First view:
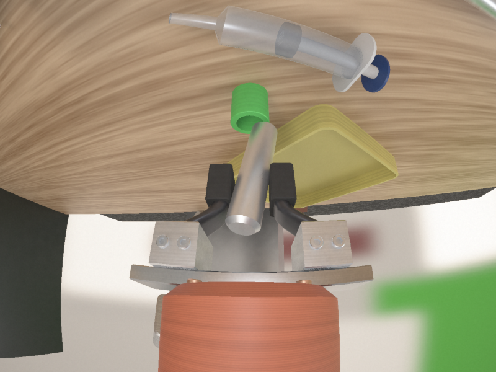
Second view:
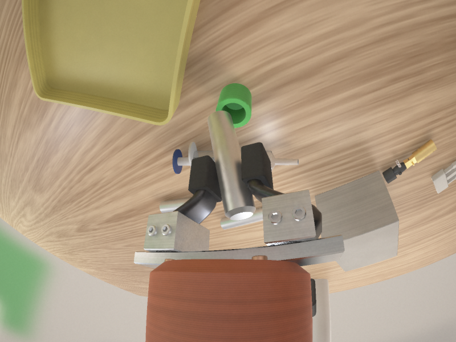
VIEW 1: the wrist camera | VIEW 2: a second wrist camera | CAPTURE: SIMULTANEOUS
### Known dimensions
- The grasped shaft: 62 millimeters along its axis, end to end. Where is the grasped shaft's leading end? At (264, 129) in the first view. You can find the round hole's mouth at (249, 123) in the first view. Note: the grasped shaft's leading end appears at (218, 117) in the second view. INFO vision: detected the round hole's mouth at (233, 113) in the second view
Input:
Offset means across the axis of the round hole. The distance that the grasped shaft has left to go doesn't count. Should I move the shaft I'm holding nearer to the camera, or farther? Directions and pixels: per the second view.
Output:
I should move it nearer.
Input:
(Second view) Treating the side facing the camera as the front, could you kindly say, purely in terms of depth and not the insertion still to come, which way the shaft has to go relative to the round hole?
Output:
Toward the front
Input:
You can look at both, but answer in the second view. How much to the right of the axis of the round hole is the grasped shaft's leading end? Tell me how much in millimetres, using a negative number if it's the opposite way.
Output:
-8.2
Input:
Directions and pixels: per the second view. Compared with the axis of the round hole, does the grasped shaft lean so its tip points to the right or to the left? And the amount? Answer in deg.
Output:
Left, 18 degrees
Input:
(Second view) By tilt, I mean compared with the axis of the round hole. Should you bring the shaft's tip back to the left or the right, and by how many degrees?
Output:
The right, 18°
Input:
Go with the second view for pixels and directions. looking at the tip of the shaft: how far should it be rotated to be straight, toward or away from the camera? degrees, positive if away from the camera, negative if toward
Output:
+10°
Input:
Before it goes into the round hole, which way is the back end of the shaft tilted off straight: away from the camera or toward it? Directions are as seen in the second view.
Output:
The back end is tilted 10° away from the camera.
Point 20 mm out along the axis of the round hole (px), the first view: (249, 155)
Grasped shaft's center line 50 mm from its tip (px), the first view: (247, 203)
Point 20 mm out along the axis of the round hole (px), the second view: (230, 133)
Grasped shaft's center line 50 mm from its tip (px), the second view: (236, 192)
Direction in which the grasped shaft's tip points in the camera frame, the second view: [-0.19, -0.85, 0.50]
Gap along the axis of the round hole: 2.8 mm
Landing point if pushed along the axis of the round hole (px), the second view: (219, 114)
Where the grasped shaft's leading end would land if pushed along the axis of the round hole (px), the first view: (264, 125)
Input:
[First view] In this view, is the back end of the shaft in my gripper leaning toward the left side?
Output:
Yes
